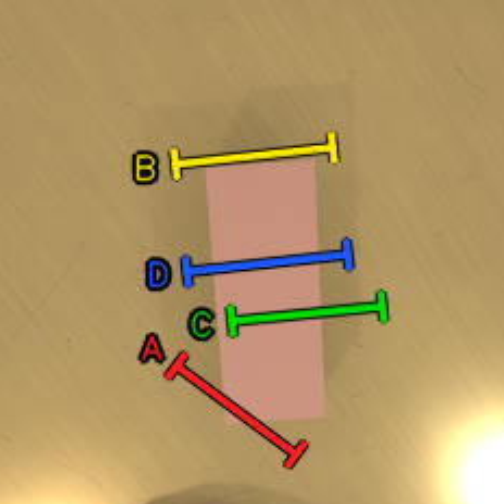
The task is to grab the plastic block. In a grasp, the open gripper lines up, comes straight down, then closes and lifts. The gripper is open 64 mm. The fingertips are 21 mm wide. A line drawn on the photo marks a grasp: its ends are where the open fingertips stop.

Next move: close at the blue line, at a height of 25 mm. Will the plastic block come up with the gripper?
Yes.
